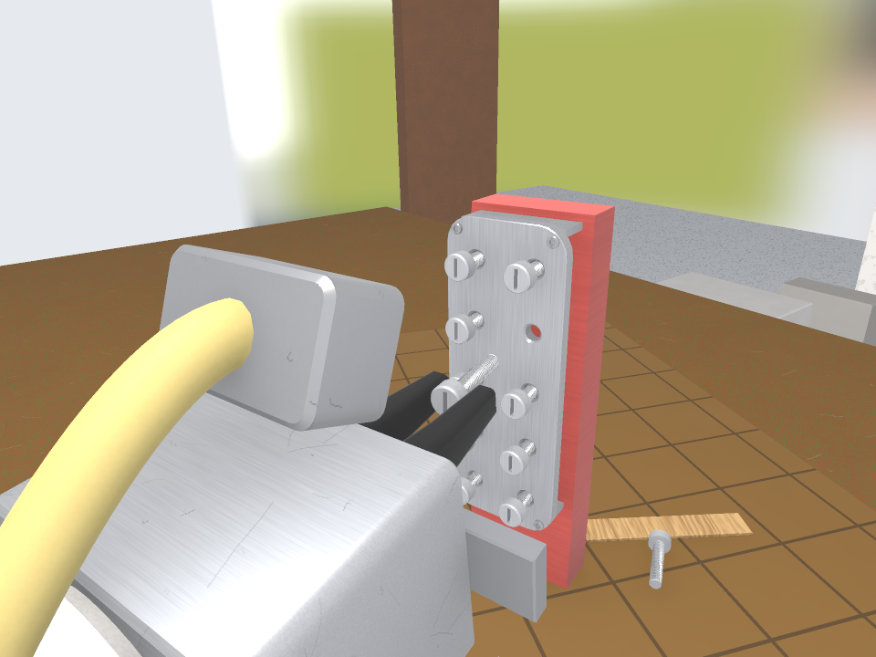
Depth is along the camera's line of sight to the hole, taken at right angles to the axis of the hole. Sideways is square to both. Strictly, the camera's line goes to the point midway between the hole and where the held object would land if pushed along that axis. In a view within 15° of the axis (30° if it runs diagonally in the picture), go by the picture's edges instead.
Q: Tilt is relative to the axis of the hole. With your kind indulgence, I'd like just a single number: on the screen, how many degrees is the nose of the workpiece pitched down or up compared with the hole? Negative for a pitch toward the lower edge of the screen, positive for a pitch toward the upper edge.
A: +4°
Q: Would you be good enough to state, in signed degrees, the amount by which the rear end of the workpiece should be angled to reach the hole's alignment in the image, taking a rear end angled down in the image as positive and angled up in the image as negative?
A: -4°
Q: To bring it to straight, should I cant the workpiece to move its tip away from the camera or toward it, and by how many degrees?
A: Tip toward the camera, 5°
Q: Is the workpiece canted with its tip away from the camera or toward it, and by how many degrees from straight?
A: Tip away from the camera, 5°
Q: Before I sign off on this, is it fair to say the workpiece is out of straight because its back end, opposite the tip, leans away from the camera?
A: No
